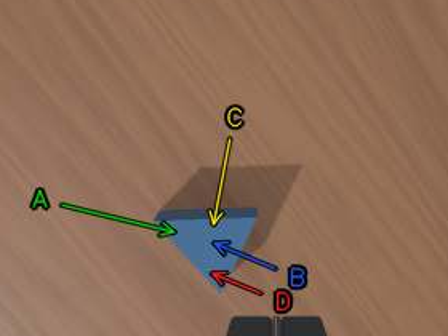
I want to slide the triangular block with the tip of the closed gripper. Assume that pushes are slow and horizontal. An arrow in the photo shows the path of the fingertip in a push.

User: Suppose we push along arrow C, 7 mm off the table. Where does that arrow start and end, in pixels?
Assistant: From (229, 138) to (213, 224)

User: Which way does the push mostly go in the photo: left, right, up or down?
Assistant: down

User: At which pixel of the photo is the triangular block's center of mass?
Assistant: (212, 239)

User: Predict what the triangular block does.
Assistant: It slides along with almost no turn.
